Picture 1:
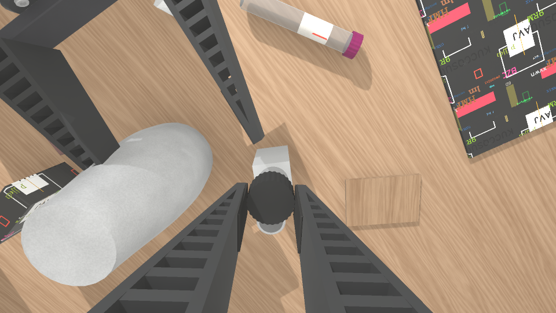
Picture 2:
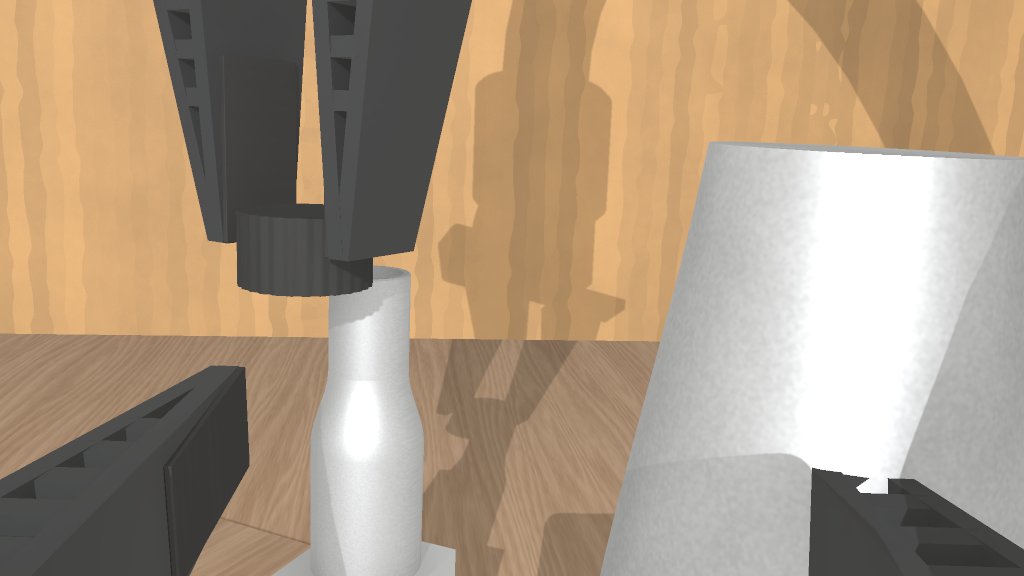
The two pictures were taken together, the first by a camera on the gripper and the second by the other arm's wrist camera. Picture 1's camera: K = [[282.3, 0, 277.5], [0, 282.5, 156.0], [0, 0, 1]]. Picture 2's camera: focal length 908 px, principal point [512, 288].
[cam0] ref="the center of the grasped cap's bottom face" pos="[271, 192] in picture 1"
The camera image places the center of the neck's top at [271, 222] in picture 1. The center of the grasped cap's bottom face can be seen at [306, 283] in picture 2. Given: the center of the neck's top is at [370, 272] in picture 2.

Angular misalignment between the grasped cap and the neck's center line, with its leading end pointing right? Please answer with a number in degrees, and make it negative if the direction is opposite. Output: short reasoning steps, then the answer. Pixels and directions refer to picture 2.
Leading end at [306, 283]
10 mm back along its center line: [306, 222]
If it were straight, that would be at [306, 222]
The difference has a component of 0.0 px left
At about 6.33 px/mm, that's 0.0 / 6.33 = 0.0 mm
Its tail end leans asin(0.0 / 10) = 0° that way
=> 0

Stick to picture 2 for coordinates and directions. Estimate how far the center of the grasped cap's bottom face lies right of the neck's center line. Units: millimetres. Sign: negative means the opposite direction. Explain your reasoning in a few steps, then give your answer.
Leading end at [306, 283], neck at [370, 272]
Gap along the axis ≈ 0.1 mm
Pushed straight on, it lands at [306, 284]
Its miss has a component of 64.0 px left
Scale that way ≈ 5.93 px/mm
Offset = 64.0 / 5.93 = 10.8 mm
=> -10.8

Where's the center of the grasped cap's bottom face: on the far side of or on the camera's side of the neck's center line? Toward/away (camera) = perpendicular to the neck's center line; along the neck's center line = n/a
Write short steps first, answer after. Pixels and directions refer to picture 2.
Picture 2: leading end at [306, 283], neck at [370, 272]
Picture 1: leading end at [271, 192], neck at [271, 222]
Let g be the gap along the axis, d the offset away from picture 2's camera, and s the offset to the right in picture 2
s ≈ -10.8 mm
In picture 2 it looks -2.1 mm out along the axis: 0.98 g + 0.18 d + 0.01 s = -2.1
In picture 1 it looks -0.6 mm across the axis (right is positive): 0.69 d - 0.72 s = -0.6
Solving: g = 0.2 mm, d = -12.1 mm
=> camera's side
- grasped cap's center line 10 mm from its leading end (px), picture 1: [270, 201]
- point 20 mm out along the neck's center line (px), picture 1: [269, 245]
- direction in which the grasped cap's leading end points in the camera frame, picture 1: [0.00, -0.28, 0.96]
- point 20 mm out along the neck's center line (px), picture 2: [371, 159]
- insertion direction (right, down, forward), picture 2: [-0.04, 0.98, 0.19]
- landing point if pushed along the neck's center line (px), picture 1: [271, 192]
